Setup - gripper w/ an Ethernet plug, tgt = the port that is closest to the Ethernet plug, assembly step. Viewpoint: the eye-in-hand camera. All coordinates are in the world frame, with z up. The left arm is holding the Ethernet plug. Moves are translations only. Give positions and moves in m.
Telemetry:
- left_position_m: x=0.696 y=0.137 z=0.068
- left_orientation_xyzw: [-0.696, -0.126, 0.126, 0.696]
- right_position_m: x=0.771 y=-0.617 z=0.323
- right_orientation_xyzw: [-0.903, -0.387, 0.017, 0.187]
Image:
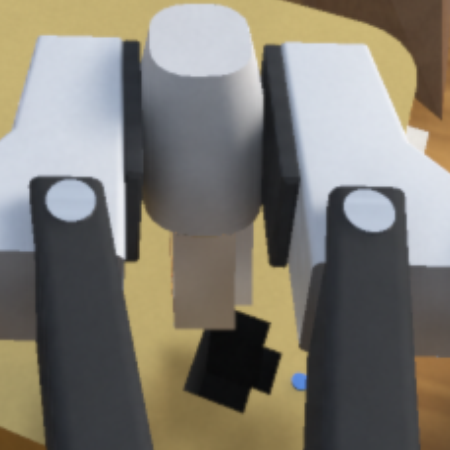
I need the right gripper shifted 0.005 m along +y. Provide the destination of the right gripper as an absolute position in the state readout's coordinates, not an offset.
x=0.771 y=-0.612 z=0.323
